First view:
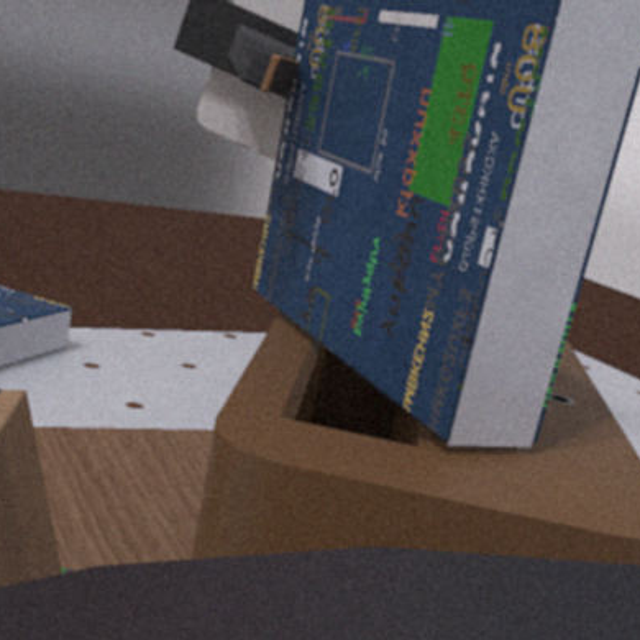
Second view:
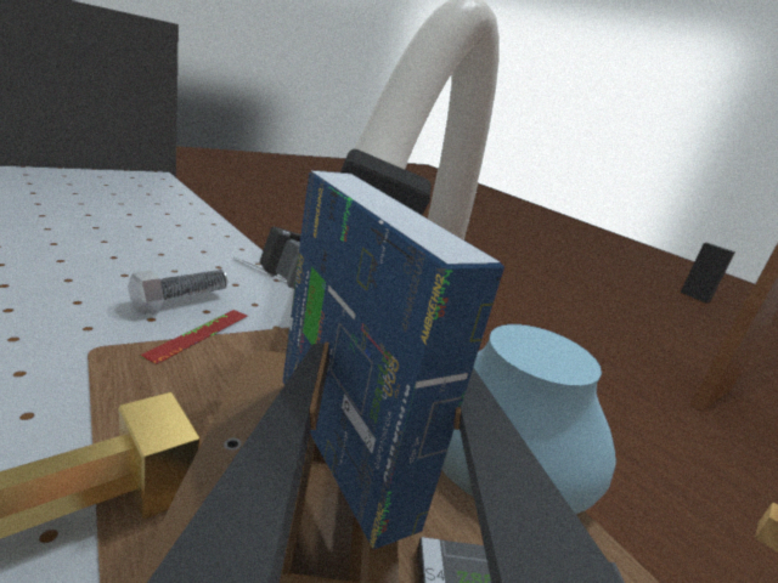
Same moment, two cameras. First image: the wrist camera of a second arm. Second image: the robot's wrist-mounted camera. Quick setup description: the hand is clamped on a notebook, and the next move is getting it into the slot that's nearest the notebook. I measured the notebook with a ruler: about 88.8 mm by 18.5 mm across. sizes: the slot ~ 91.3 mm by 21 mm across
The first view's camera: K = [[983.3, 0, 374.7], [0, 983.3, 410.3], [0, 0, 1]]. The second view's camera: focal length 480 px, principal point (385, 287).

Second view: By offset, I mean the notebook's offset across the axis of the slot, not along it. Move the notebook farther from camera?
No
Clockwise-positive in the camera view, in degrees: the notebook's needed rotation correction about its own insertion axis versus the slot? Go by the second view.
29°
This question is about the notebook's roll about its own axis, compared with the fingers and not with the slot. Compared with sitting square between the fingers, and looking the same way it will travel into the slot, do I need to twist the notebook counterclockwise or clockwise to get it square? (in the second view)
clockwise
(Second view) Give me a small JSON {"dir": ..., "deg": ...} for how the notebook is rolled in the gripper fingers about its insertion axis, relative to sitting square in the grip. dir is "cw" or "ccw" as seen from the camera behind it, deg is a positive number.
{"dir": "ccw", "deg": 29}
